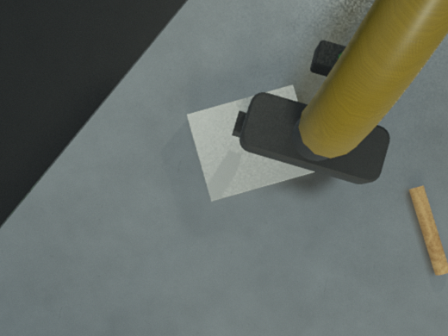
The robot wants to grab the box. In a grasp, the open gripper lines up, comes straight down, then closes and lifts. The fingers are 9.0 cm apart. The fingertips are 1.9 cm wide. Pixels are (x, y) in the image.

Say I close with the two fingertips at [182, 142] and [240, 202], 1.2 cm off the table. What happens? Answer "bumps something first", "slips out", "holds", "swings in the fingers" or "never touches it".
slips out
